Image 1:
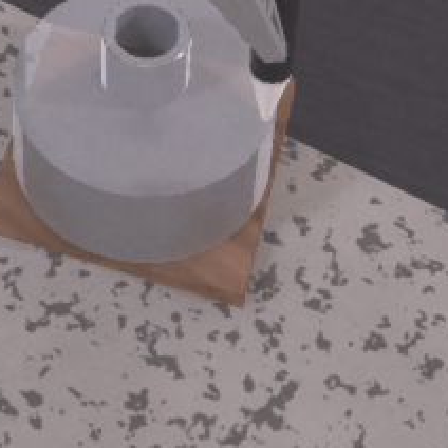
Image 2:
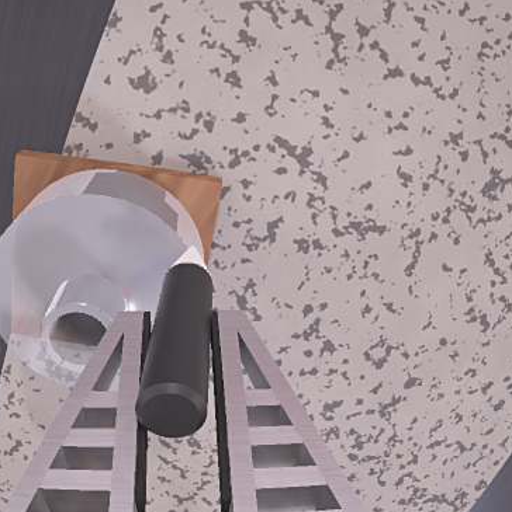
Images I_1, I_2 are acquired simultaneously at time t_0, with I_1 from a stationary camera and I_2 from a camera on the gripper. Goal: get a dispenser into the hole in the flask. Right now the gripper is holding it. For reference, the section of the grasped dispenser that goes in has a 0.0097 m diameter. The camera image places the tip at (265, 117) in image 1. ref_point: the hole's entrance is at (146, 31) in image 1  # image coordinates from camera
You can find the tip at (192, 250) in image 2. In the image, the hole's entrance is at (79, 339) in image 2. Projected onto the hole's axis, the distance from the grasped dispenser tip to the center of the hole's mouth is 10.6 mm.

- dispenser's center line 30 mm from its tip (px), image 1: (274, 33)
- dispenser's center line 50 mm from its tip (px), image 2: (175, 378)
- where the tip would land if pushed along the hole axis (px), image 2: (192, 233)
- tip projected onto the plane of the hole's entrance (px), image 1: (262, 144)
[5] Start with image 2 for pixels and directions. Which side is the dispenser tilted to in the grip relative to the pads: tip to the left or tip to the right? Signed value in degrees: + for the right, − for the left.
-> +4
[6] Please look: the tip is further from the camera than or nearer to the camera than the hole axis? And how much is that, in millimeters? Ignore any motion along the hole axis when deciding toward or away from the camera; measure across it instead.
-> nearer, 37.7 mm
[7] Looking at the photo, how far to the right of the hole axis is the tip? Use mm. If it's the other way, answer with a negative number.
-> +22.5
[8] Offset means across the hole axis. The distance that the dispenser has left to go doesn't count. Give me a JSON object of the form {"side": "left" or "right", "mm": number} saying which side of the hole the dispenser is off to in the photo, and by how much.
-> {"side": "right", "mm": 22.5}
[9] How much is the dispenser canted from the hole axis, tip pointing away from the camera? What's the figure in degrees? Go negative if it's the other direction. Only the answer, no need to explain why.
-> -1
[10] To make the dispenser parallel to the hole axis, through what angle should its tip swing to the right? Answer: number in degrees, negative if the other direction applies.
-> -2
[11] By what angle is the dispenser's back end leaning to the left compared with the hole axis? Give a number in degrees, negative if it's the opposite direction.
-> +2
